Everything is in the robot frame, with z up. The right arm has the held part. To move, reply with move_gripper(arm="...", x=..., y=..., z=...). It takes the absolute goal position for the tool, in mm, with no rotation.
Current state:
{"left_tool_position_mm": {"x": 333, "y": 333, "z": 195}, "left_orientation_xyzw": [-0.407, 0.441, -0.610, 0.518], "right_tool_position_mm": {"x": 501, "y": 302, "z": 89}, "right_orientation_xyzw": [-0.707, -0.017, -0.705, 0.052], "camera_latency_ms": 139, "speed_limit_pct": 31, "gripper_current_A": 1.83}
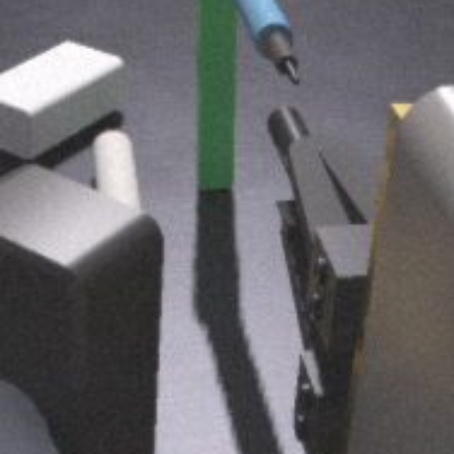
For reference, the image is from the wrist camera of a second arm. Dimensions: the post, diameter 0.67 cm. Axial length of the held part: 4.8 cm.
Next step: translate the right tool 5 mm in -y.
move_gripper(arm="right", x=501, y=297, z=89)
